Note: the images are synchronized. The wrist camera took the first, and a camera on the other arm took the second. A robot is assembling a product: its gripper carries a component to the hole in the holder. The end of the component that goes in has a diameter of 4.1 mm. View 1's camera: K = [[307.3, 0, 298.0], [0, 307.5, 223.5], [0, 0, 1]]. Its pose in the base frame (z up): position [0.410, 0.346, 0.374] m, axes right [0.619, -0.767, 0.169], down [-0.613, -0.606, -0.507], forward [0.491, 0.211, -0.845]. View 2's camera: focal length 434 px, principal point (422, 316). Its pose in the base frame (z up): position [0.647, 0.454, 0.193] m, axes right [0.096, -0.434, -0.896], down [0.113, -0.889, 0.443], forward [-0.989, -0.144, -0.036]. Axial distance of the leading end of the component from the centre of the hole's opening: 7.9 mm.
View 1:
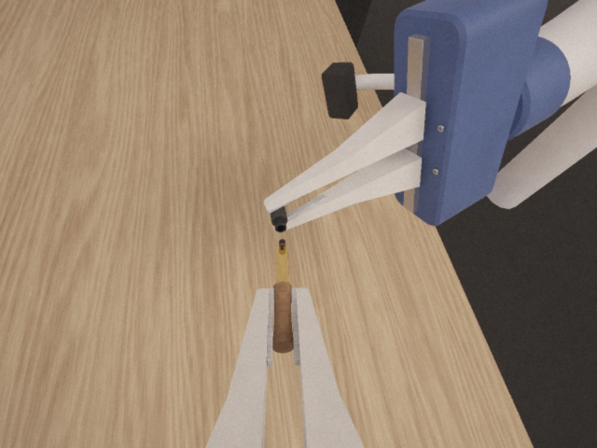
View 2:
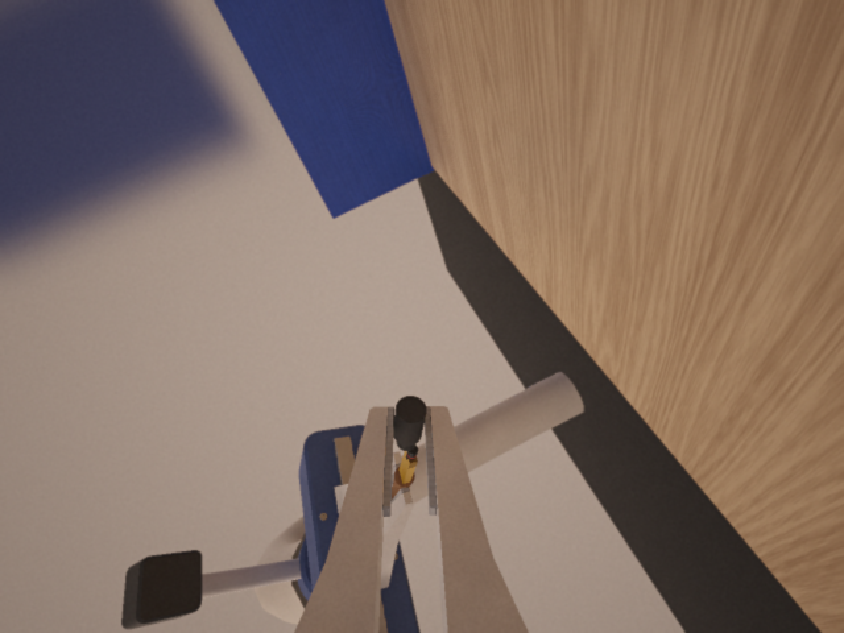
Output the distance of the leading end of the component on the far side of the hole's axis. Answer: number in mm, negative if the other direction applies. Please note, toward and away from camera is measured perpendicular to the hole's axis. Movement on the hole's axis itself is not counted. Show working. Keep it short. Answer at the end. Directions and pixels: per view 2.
View 2: tip at (413, 449), hole at (406, 442)
View 1: tip at (282, 241), hole at (280, 228)
Let g be the gap along the axis, d the offset away from view 2's camera, and s the offset to the right in view 2
s ≈ 3.1 mm
In view 2 it looks 2.1 mm out along the axis: 0.45 g - 0.89 d + 0.02 s = 2.1
In view 1 it looks 7.8 mm out along the axis: 0.64 g + 0.23 d + 0.73 s = 7.8
Solving: g = 8.0 mm, d = 1.8 mm
So: 1.8
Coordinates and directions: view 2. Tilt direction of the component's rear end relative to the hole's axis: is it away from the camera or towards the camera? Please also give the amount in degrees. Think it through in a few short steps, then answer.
Tip at (413, 449)
50 mm back along its center line: (401, 485)
If it were straight, that would be at (404, 497)
The difference has a component of 11.0 px away from the camera
At about 2.14 px/mm, that's 11.0 / 2.14 = 5.1 mm
Its rear end leans asin(5.1 / 50) = 6° that way, so its tip points towards the camera
So: Away, 6 deg
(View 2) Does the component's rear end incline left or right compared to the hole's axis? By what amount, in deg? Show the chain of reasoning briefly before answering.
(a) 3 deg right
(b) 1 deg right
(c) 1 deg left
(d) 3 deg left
Tip at (413, 449)
50 mm back along its center line: (401, 485)
If it were straight, that would be at (404, 497)
The difference has a component of 5.0 px left
At about 2.12 px/mm, that's 5.0 / 2.12 = 2.4 mm
Its rear end leans asin(2.4 / 50) = 3° that way, so its tip points right
So: d
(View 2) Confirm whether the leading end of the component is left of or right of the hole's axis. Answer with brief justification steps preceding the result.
Tip at (413, 449), hole at (406, 442)
Gap along the axis ≈ 7.9 mm
Pushed straight in, it lands at (415, 439)
Its miss has a component of 8.5 px right
Scale that way ≈ 2.71 px/mm
Offset = 8.5 / 2.71 = 3.1 mm
So: Right
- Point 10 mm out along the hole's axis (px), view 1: (282, 239)
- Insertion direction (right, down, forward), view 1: [-0.16, -0.62, 0.77]
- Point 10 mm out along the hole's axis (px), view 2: (404, 454)
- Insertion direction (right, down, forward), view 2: [0.10, -0.67, -0.73]
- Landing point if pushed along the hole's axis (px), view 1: (280, 232)
